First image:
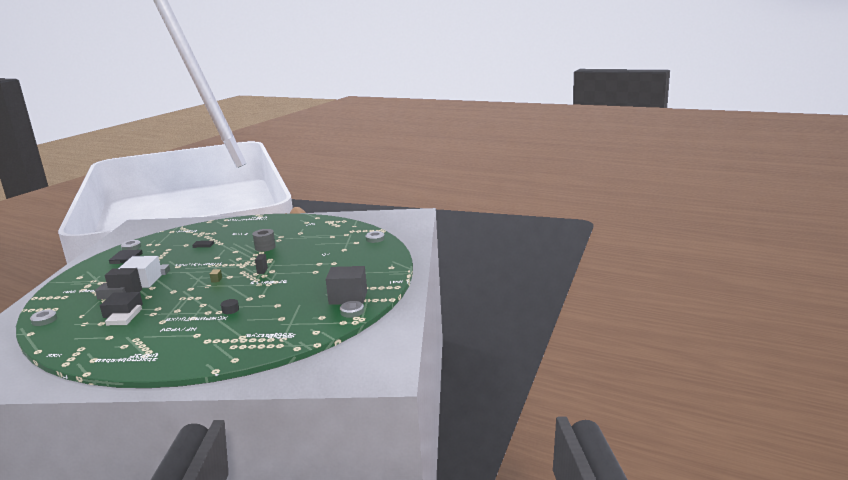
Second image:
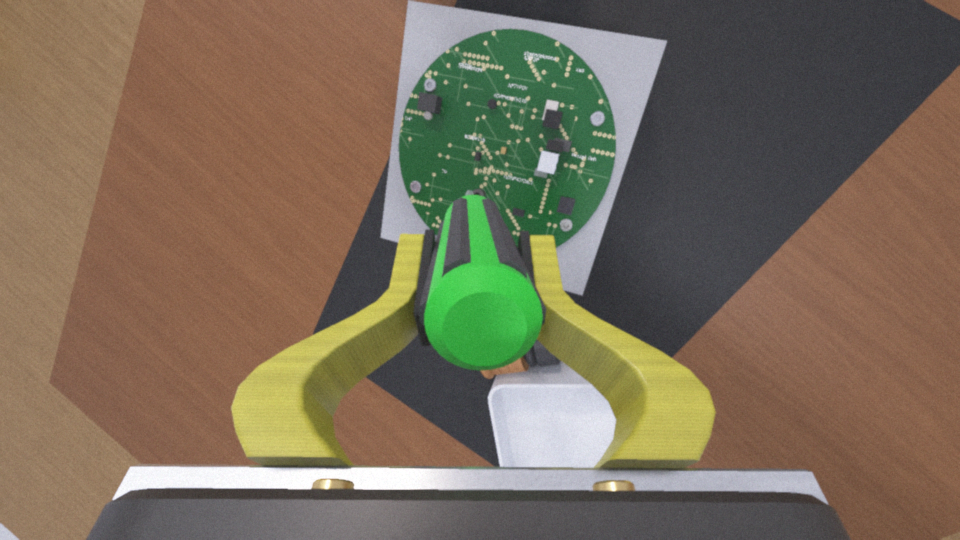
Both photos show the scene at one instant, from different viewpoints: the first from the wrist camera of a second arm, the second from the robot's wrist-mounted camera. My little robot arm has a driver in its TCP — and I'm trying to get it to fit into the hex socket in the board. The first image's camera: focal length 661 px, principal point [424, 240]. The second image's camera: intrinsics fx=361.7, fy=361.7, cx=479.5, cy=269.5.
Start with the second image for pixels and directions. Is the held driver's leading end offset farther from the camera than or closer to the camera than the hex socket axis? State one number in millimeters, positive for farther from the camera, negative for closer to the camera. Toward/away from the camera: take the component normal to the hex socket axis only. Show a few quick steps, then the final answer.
The second image: tip at [469, 193], hex socket at [477, 195]
The first image: tip at [241, 165], hex socket at [263, 232]
Let g be the gap along the axis, d the offset away from the second image's camera, and s the offset downward in the second image
s ≈ -2.3 mm
In the second image it looks 3.2 mm out along the axis: 0.28 g + 0.96 d + 0.02 s = 3.2
In the first image it looks 23.4 mm out along the axis: 0.94 g + 0.07 d + 0.33 s = 23.4
Solving: g = 26.0 mm, d = -4.2 mm
Answer: -4.2
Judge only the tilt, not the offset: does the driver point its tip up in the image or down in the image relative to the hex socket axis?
up
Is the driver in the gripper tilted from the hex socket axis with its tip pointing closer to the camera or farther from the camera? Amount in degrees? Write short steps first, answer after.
Tip at [469, 193]
50 mm back along its center line: [472, 215]
If it were straight, that would be at [431, 205]
The difference has a component of 33.0 px closer to the camera
At about 2.55 px/mm, that's 33.0 / 2.55 = 12.9 mm
Its tail end leans asin(12.9 / 50) = 15° that way, so its tip points farther from the camera
Answer: 15° farther
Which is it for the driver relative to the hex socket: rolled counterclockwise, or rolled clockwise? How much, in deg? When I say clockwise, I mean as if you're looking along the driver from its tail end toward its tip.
Can't tell exactly from this view: somewhere between 17° clockwise and 16° counterclockwise. I'd look again from closer, or from another side.
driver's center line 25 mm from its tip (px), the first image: [207, 96]
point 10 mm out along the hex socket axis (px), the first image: [258, 206]
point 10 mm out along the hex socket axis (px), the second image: [472, 197]
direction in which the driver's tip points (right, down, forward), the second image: [-0.04, -0.35, 0.93]
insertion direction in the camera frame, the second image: [0.25, -0.28, 0.92]
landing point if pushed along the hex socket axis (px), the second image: [482, 189]
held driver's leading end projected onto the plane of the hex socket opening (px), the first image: [253, 237]
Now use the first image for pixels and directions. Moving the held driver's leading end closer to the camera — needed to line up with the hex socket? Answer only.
no
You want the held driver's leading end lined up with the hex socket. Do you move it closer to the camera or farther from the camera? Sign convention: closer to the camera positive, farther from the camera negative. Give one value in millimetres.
-3.1
